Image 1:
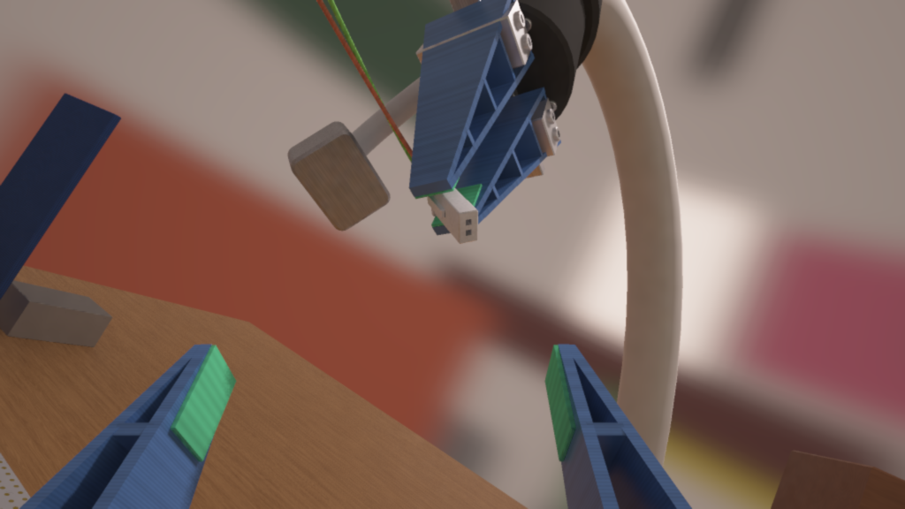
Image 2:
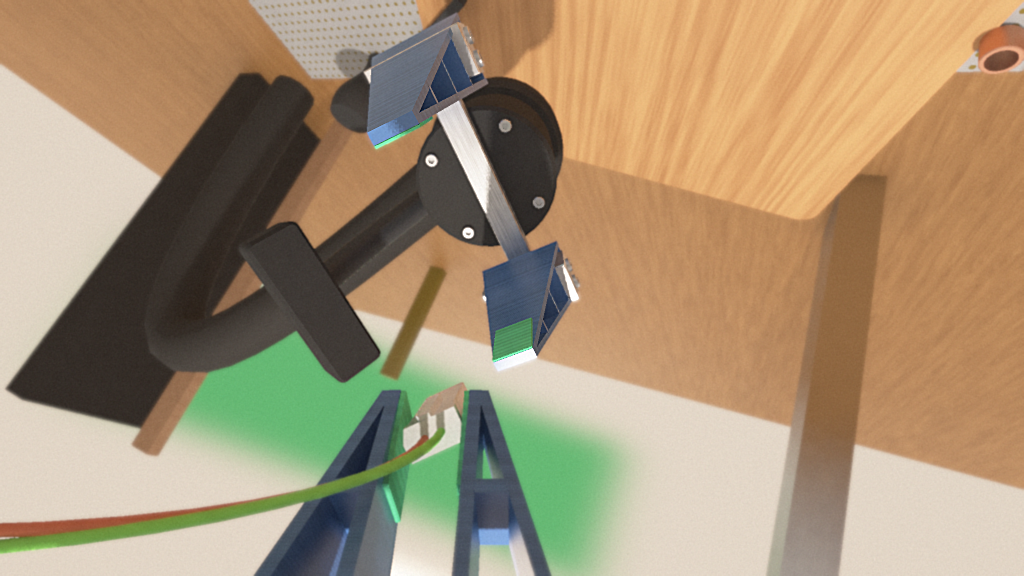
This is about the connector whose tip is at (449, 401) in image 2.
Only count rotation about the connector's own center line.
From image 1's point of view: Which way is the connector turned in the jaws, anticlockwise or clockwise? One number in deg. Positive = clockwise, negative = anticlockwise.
25
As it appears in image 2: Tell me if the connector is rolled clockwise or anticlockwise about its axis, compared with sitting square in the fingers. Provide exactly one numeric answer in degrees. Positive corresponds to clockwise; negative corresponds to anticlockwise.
-25
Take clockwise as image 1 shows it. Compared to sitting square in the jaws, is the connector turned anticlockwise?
No
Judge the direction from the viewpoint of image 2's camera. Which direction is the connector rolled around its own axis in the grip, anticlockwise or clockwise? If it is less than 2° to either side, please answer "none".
Anticlockwise
